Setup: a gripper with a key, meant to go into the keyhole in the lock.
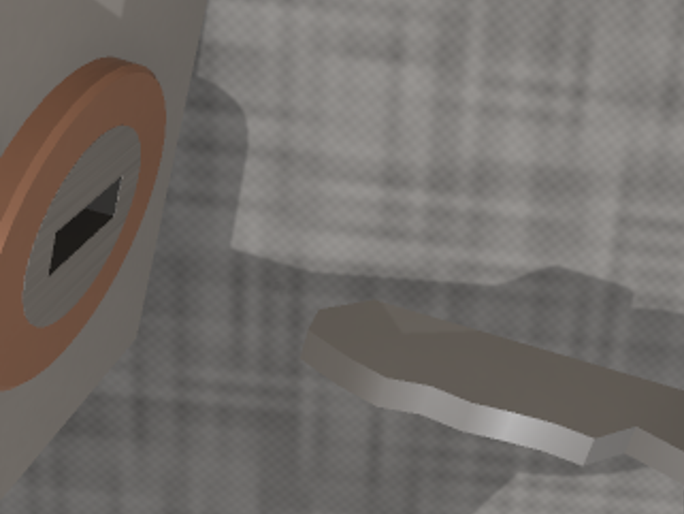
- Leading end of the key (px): (309, 333)
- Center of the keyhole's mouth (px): (86, 223)
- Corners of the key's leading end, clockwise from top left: (318, 309), (311, 337), (299, 358), (307, 329)
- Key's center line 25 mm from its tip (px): (670, 437)
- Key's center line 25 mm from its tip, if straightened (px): (672, 431)
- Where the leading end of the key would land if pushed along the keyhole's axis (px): (74, 270)

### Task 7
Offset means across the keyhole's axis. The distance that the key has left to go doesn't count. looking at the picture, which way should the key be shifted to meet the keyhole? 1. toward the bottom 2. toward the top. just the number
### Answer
2

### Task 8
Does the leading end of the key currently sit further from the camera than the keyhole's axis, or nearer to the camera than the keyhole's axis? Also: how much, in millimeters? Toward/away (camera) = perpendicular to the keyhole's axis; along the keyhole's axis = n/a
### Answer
Further, 1.6 mm

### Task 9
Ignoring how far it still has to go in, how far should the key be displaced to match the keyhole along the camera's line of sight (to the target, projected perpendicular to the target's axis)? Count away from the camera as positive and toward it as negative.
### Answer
-1.6 mm

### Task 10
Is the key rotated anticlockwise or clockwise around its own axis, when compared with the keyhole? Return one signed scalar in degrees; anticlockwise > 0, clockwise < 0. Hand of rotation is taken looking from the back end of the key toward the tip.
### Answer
+4

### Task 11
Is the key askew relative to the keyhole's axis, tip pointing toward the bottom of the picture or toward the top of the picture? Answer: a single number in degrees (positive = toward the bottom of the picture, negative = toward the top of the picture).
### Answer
-1
